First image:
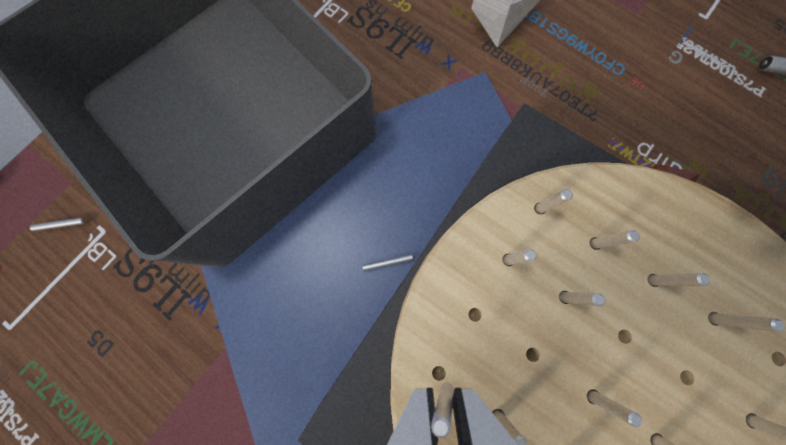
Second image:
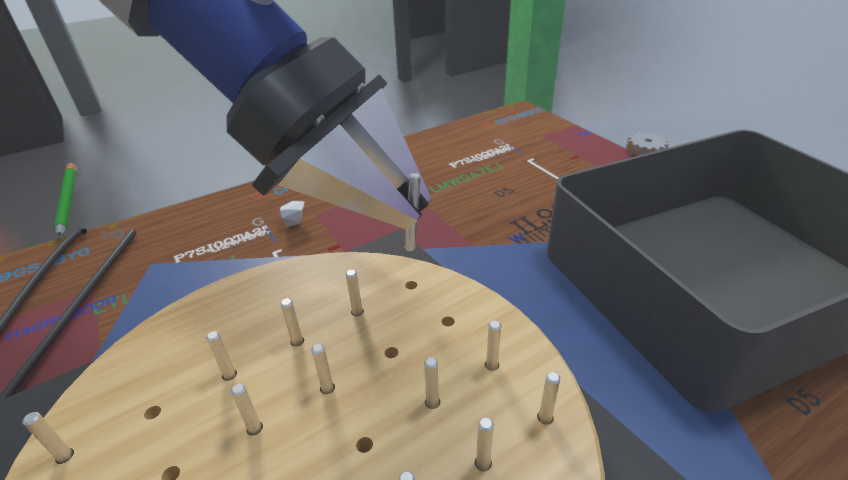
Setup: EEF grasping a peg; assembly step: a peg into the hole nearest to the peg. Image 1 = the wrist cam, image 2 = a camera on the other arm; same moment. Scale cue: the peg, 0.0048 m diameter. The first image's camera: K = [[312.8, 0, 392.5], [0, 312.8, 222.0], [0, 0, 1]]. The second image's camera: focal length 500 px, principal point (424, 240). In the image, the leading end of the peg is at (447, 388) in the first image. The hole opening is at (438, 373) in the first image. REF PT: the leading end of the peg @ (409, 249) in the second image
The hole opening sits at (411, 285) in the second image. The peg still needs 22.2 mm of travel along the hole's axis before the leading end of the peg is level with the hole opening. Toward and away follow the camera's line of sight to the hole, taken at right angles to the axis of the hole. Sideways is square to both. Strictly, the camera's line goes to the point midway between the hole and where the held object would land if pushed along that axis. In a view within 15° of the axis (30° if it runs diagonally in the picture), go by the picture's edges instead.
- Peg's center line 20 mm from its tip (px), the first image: (444, 407)
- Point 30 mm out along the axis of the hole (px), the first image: (451, 398)
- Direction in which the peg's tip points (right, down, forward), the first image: [0.21, 0.23, 0.95]
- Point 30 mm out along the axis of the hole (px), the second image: (407, 235)
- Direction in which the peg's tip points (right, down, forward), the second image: [-0.08, 0.89, 0.45]
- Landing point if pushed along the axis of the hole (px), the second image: (412, 285)
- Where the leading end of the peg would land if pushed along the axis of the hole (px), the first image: (438, 372)
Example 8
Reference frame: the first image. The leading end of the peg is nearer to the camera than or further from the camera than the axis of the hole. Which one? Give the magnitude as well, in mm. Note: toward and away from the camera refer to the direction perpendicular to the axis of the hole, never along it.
0.5 mm nearer
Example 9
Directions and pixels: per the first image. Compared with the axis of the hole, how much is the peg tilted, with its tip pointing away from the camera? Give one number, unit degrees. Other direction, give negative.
8
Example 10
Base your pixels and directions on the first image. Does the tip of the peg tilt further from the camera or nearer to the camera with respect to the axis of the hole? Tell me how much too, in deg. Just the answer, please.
8° further
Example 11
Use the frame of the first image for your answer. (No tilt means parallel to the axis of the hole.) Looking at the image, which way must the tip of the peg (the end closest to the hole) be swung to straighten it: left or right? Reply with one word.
left
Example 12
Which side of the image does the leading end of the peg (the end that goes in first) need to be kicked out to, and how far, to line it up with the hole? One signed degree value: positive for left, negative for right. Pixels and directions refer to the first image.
10°
